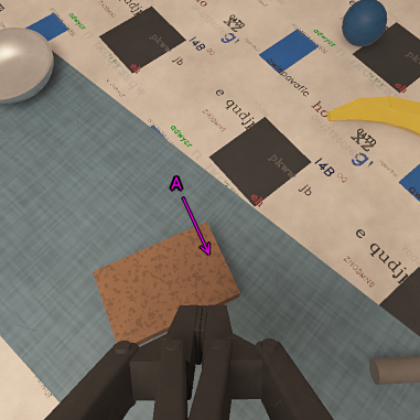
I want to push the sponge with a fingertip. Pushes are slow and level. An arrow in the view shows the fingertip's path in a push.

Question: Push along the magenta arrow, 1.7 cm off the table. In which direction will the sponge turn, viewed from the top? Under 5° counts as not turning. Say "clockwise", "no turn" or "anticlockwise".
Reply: clockwise
